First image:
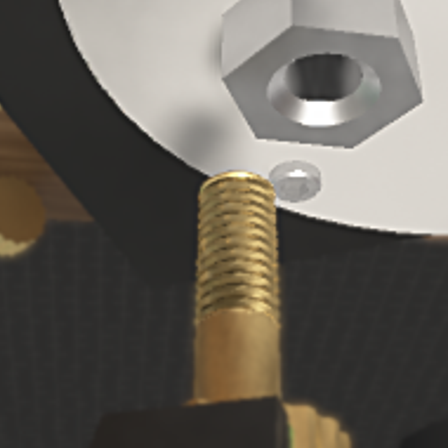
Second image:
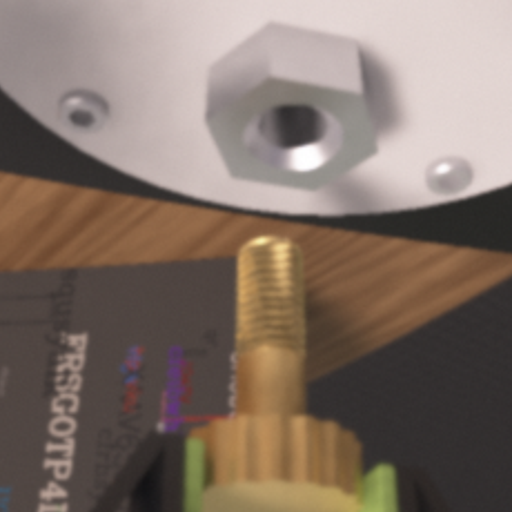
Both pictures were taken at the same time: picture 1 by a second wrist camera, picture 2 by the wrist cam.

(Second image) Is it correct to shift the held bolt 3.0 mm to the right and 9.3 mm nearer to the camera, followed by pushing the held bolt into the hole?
Yes. It's already straight, so go ahead.
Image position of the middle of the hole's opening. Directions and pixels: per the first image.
(323, 90)
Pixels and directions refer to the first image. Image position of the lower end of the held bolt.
(237, 191)
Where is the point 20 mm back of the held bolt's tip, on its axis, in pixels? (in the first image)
(237, 381)
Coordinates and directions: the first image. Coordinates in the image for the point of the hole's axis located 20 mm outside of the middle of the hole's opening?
(335, 256)
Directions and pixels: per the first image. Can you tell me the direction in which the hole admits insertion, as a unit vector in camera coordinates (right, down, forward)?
[0.00, -0.70, 0.71]
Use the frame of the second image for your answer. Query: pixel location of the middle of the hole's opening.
(293, 138)
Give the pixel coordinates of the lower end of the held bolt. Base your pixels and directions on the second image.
(270, 254)
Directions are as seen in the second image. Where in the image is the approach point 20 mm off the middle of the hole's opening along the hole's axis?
(296, 276)
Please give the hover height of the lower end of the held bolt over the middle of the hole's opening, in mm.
10.7 mm
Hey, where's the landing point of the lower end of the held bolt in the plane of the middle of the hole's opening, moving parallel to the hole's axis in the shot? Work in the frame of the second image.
(270, 185)
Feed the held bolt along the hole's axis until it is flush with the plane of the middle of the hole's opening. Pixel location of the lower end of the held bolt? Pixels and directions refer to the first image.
(237, 108)
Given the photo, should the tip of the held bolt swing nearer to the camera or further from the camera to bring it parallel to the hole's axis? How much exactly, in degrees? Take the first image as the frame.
0 degrees
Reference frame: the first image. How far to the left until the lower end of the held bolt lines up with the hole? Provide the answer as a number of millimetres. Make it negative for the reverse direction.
-9.4
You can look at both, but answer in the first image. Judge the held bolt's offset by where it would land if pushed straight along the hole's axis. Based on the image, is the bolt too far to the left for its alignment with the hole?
Yes
